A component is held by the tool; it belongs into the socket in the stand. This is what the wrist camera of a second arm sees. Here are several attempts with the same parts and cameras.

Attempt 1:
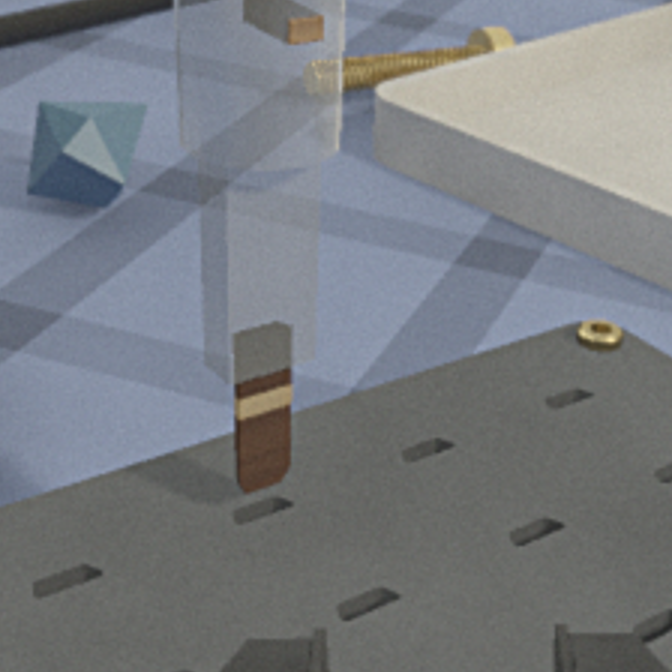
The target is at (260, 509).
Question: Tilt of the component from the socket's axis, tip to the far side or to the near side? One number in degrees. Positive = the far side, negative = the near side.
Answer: 0.0
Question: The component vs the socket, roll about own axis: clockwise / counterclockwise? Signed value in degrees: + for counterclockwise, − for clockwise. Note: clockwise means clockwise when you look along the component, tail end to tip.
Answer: 0.0
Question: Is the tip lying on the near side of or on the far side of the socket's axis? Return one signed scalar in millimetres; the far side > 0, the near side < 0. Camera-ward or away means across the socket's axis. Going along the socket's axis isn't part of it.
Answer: 0.0

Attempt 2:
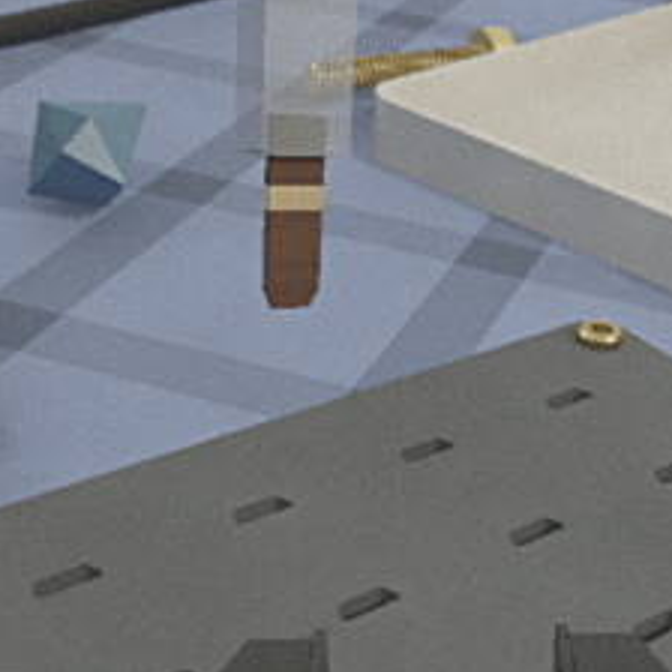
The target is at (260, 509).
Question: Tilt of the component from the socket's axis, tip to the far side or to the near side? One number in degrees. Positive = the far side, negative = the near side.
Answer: -16.0
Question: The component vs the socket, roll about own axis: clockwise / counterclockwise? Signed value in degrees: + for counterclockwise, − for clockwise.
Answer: -0.7
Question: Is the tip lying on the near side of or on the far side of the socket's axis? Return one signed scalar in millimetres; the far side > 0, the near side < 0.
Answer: 4.6

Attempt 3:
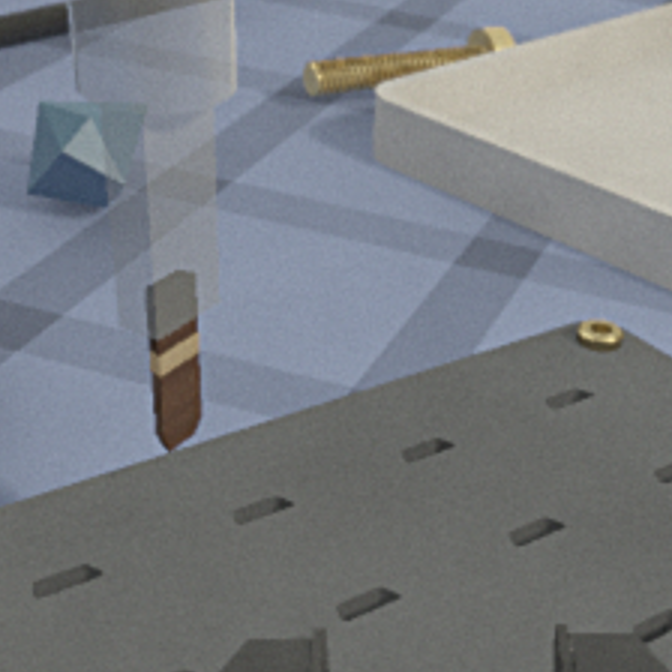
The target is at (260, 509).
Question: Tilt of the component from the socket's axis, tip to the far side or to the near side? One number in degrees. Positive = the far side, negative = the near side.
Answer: 0.3
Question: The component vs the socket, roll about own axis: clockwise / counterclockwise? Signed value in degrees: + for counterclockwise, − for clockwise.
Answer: 22.1
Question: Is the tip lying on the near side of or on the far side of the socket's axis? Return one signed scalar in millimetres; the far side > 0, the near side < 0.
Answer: 3.1

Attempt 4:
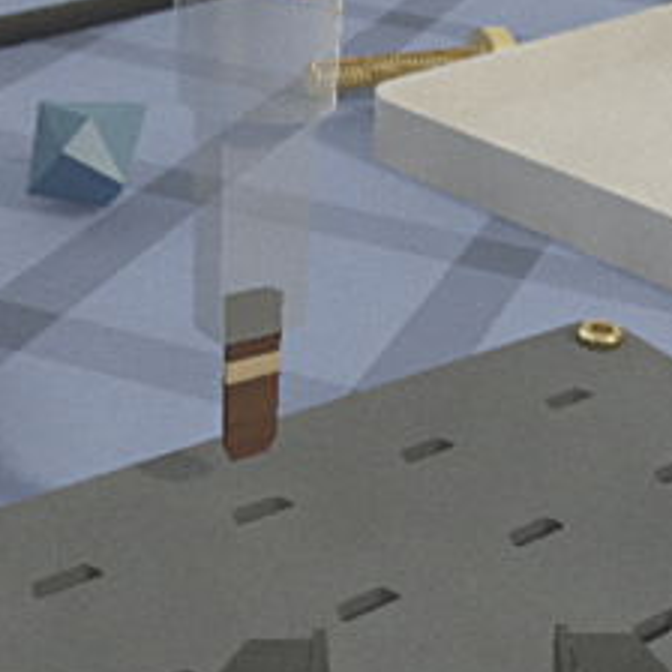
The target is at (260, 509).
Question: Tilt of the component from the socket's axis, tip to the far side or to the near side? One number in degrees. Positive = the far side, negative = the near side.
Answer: -1.7
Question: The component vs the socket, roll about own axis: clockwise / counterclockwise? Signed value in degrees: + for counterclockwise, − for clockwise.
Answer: 0.9
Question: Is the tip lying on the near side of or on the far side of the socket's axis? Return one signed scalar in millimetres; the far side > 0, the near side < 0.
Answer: 1.8

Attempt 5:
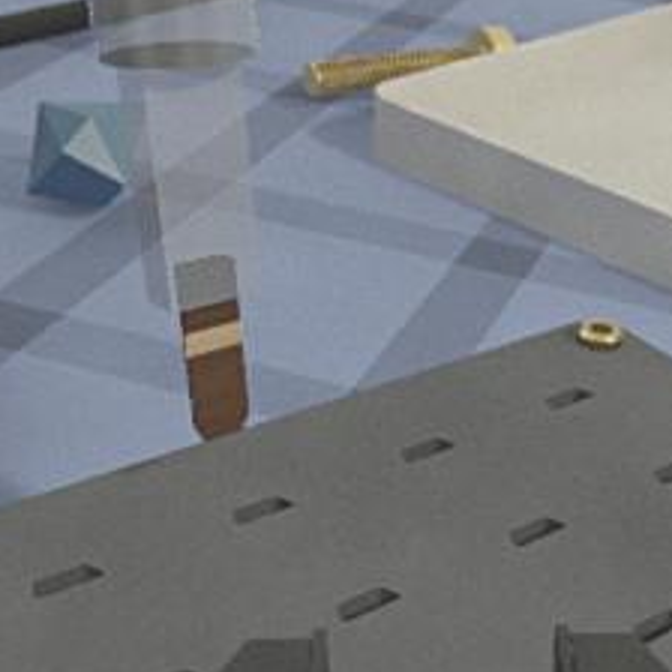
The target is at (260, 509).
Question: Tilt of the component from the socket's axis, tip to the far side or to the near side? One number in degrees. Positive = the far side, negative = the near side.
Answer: -7.7
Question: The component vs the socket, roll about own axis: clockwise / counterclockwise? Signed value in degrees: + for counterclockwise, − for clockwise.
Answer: 0.0
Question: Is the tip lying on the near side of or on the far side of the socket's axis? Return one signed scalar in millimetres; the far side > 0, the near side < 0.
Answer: 1.1

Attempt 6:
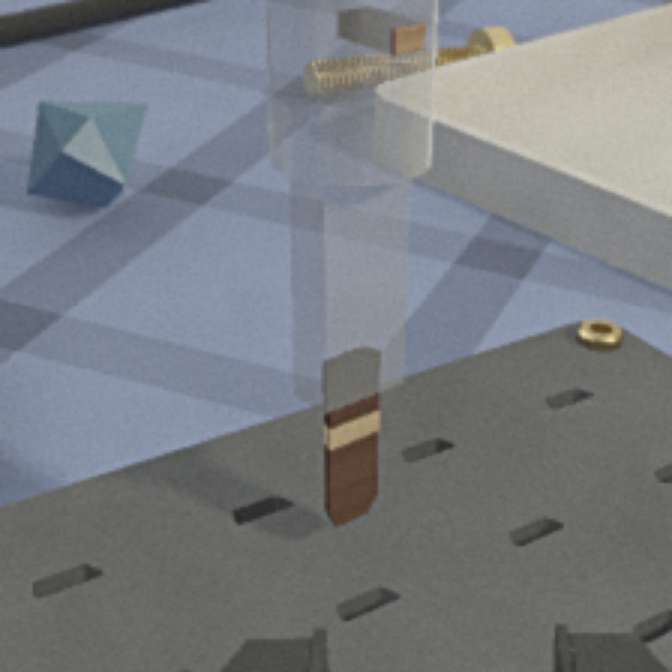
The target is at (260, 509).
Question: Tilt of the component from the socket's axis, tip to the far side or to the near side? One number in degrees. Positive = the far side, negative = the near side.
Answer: -2.9
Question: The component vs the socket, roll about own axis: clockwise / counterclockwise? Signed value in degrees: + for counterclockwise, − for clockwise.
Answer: 5.3
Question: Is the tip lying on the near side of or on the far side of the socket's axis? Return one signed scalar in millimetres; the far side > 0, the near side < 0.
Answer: -5.4
